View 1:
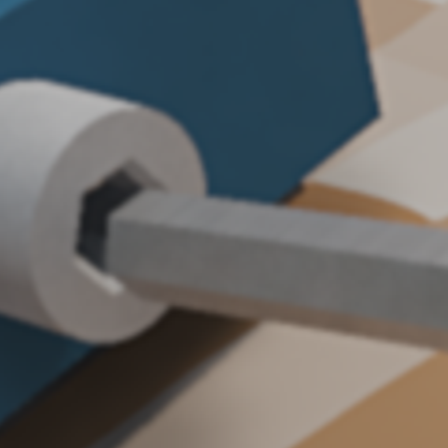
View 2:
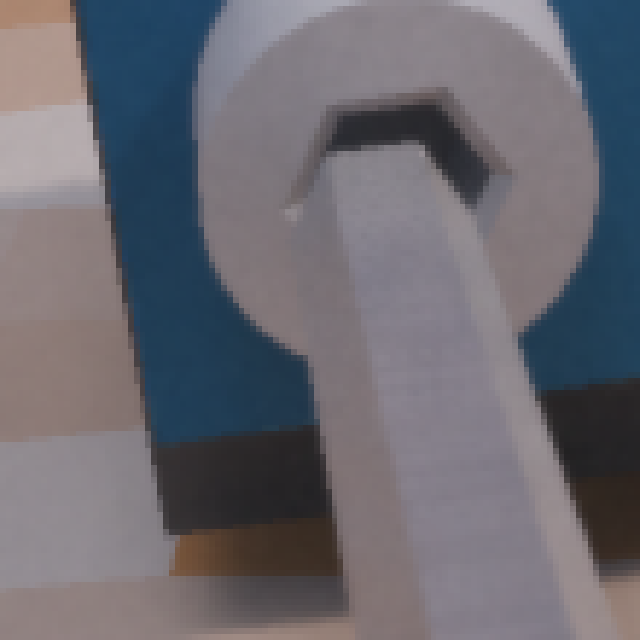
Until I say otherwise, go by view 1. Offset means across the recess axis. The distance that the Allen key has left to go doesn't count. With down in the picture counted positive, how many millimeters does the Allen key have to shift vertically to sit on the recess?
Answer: -1.1 mm
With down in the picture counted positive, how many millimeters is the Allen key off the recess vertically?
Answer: 1.1 mm
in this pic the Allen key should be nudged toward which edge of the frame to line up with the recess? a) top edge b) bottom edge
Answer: a
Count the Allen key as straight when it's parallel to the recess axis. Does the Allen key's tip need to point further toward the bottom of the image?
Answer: No
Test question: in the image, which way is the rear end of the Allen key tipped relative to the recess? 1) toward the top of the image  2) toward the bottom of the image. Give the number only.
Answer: 1
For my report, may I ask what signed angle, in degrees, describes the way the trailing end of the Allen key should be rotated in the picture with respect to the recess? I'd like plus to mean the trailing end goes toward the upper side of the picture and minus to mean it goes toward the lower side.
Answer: -5.8°
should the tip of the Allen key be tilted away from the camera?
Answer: no
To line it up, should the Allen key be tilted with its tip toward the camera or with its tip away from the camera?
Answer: Tilt it 3.8° with its tip toward the camera.
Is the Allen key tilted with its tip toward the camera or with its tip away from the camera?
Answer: It's tilted 3.8° with its tip away from the camera.
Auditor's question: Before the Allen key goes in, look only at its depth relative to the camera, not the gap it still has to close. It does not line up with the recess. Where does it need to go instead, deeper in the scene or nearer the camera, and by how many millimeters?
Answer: Deeper in the scene, 0.8 mm
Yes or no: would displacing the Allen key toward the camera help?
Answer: No
